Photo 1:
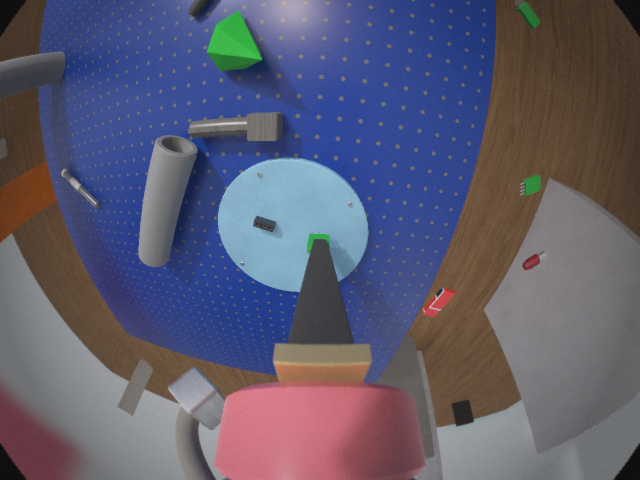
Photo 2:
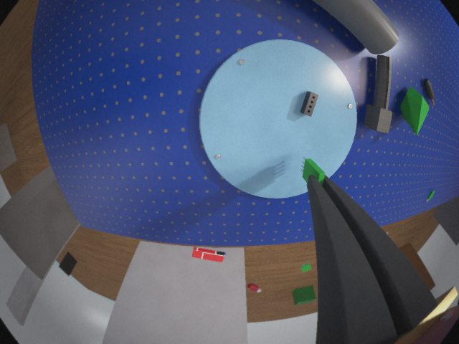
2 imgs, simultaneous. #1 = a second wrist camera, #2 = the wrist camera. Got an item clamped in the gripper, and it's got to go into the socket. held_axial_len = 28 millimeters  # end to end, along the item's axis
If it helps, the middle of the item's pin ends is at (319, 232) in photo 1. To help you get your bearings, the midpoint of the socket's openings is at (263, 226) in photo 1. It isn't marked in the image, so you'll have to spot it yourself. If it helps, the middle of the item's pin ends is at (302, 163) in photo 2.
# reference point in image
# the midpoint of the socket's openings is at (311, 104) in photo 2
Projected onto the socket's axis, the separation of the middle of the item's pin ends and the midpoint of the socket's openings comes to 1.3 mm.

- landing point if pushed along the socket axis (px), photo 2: (302, 163)
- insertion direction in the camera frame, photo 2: [0.02, -0.49, 0.87]
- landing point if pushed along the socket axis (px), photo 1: (319, 231)
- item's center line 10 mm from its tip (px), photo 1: (319, 238)

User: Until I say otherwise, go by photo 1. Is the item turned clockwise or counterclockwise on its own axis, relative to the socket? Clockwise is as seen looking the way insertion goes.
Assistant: counterclockwise

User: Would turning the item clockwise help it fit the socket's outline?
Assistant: Yes.
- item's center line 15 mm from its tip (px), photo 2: (311, 173)
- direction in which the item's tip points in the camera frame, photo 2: [-0.07, -0.50, 0.86]
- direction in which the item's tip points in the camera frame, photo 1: [0.04, -0.47, 0.88]
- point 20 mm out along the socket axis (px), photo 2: (325, 109)

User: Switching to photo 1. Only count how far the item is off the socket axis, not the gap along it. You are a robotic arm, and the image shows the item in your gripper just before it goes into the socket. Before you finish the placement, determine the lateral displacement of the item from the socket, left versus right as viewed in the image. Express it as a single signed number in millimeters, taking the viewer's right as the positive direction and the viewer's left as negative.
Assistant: +43 mm

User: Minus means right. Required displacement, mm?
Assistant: 43 mm

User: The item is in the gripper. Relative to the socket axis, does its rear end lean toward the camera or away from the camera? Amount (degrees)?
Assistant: toward, 5°
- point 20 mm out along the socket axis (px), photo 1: (256, 239)

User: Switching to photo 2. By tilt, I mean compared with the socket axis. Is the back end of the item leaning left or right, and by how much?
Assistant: Right, 5°

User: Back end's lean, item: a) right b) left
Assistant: a
